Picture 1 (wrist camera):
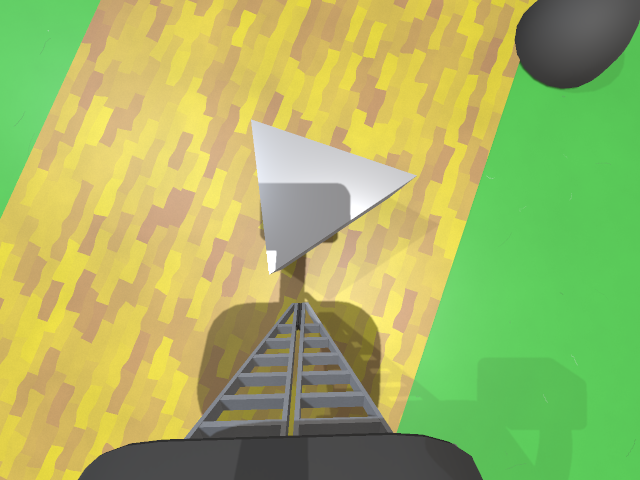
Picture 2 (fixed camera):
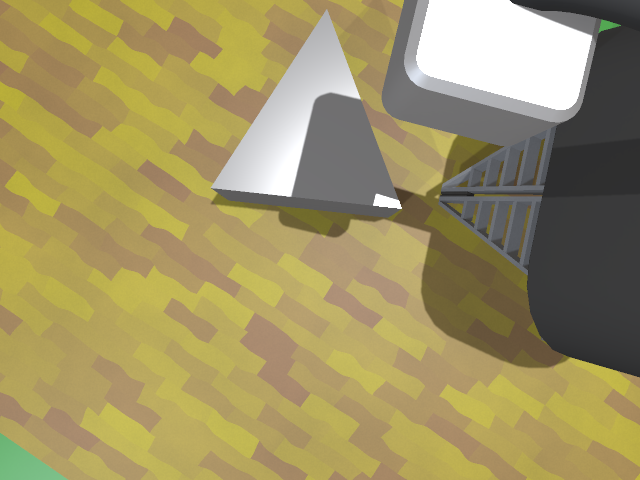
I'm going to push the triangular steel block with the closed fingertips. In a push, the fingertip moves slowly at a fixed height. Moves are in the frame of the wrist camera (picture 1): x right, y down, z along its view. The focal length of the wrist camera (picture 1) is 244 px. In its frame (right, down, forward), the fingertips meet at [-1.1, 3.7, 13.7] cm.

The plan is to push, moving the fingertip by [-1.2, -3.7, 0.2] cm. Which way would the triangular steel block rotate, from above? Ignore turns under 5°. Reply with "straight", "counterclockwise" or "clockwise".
clockwise

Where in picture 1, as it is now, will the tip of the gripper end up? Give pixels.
[280, 239]

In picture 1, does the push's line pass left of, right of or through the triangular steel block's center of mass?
Left of it

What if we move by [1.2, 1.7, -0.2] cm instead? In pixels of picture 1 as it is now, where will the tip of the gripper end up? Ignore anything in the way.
[321, 336]
